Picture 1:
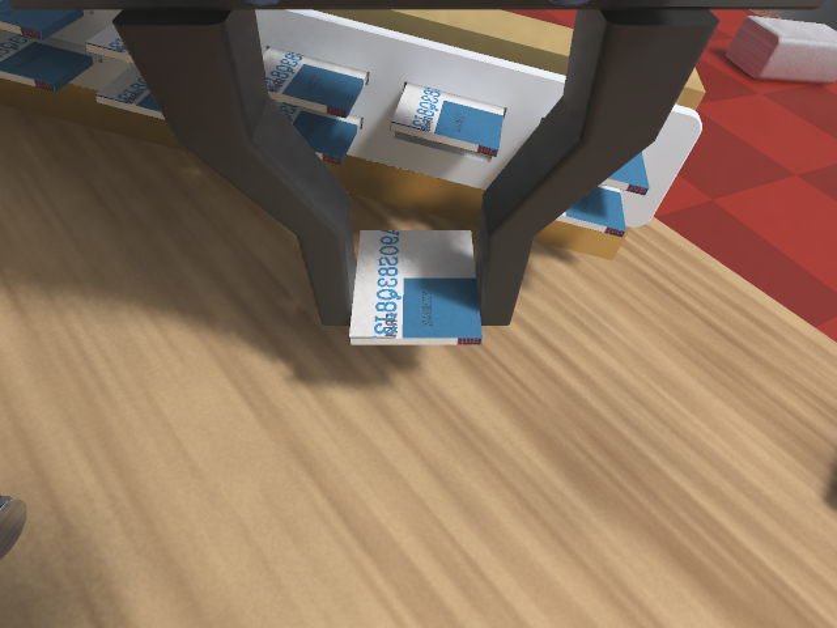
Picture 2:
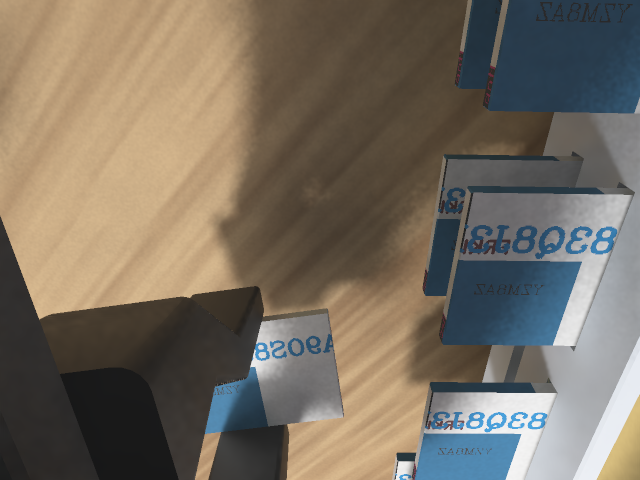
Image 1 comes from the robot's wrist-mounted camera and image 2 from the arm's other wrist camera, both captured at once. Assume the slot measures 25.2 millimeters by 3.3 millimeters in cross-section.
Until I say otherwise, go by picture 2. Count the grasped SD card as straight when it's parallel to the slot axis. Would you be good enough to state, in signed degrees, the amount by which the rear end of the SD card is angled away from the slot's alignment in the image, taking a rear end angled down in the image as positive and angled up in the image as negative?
+7.1°
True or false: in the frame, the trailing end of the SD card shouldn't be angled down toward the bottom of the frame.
True
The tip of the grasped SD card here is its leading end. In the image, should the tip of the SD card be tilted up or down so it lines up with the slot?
down
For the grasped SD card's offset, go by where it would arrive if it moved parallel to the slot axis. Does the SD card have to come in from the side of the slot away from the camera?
Yes
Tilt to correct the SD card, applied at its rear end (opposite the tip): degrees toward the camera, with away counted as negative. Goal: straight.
6.0°
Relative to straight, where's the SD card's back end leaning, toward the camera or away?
It's leaning away from the camera.
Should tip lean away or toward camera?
away
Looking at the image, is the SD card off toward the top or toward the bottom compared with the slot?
It's off toward the top of the image.
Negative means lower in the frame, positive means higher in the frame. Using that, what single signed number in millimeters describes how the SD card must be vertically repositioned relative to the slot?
-4 mm
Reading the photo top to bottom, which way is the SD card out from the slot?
Toward the top
